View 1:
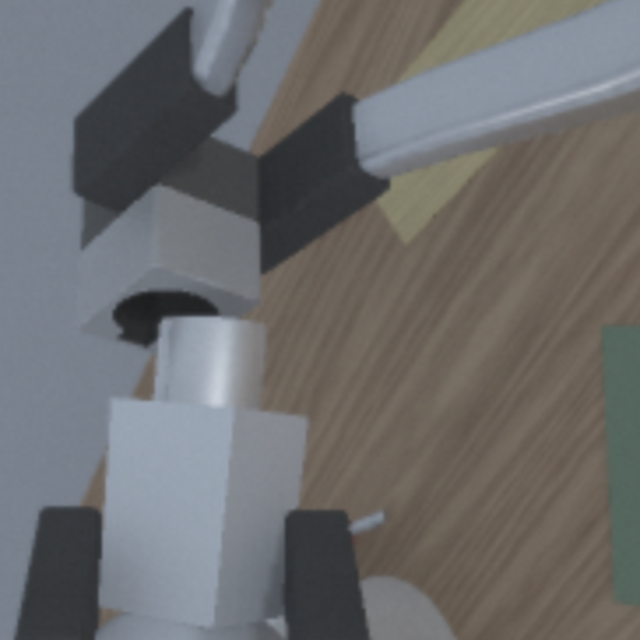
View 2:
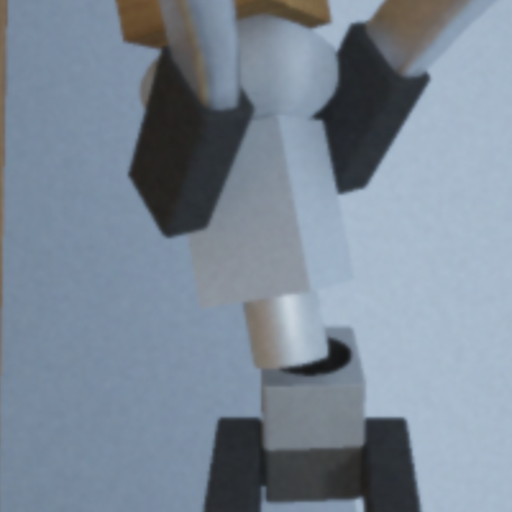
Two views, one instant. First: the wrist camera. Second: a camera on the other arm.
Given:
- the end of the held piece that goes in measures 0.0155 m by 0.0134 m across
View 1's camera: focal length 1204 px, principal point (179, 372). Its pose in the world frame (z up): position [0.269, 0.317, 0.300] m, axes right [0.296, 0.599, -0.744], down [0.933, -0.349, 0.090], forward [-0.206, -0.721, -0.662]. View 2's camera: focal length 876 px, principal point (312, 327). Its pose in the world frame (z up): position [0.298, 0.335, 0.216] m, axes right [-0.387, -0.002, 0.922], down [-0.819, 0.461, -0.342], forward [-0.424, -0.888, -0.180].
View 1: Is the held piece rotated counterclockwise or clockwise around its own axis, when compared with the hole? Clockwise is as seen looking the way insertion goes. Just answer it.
Clockwise

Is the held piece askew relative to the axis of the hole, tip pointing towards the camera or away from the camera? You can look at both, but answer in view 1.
Towards

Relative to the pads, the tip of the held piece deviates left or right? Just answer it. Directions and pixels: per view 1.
Right

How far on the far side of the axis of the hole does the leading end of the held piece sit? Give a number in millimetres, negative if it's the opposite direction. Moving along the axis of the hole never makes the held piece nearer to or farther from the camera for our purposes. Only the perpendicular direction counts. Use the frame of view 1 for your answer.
-5

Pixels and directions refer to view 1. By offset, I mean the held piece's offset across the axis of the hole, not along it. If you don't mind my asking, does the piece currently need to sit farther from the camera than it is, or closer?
farther

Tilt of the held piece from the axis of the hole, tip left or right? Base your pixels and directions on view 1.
Right

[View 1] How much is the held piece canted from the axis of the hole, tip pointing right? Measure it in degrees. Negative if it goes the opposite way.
+4.7

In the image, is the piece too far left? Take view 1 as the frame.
No
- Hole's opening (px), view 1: (166, 316)
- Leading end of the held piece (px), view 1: (219, 321)
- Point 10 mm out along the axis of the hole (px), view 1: (165, 378)
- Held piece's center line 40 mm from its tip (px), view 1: (193, 607)
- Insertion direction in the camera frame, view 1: [0.01, -0.90, 0.44]
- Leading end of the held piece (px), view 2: (291, 361)
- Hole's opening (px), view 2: (310, 354)
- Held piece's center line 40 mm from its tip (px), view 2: (250, 133)
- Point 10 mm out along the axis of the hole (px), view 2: (310, 306)
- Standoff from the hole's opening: 3 mm
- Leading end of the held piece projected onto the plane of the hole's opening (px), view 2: (291, 377)
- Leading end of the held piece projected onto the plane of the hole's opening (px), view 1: (219, 301)

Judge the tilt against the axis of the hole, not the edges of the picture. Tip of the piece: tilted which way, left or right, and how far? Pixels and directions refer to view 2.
9.5° to the right

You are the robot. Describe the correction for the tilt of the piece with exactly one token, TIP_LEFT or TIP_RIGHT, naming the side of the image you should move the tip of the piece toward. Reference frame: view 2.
TIP_LEFT
